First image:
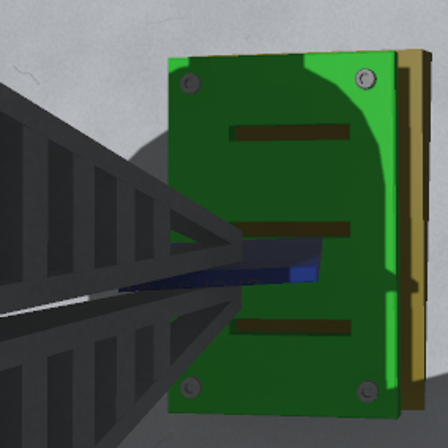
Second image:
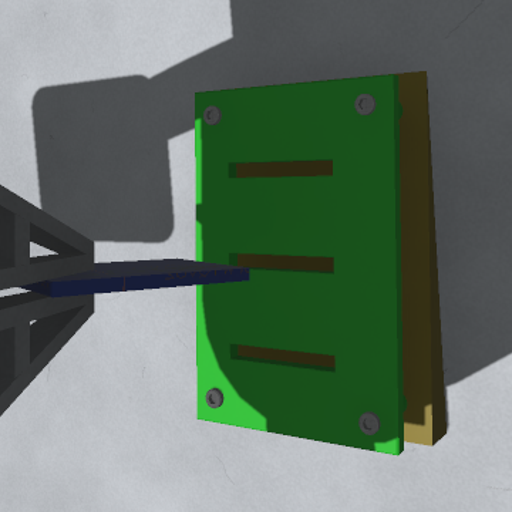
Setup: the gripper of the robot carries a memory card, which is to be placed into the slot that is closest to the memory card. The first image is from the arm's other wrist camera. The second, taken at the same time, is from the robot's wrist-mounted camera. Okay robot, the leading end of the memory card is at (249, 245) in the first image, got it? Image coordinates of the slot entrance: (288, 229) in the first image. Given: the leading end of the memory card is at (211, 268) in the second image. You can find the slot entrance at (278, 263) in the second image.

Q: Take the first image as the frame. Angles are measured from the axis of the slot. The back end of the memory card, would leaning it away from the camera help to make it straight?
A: Yes
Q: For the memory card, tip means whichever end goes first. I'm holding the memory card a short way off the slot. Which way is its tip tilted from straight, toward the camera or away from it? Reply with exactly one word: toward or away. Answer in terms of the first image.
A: away
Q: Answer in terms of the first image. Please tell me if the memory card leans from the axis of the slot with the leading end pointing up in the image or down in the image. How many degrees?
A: 6° up
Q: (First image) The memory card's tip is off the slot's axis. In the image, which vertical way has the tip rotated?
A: Up
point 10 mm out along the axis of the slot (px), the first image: (265, 234)
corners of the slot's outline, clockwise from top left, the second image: (228, 253), (333, 257), (333, 273), (228, 268)
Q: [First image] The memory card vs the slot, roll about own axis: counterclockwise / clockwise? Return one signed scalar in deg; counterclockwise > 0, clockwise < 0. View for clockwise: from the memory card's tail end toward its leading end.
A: 0
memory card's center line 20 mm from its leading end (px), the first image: (233, 264)
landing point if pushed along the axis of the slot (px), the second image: (271, 257)
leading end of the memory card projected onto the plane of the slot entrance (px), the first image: (297, 235)
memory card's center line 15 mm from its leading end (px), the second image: (132, 274)
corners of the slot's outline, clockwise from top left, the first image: (228, 222), (349, 221), (349, 237), (228, 237)
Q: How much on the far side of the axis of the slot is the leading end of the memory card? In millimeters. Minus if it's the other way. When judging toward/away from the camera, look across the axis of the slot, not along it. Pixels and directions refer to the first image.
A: -1.6
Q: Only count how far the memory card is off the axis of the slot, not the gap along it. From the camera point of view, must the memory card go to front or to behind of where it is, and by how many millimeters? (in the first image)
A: To behind, 1.6 mm
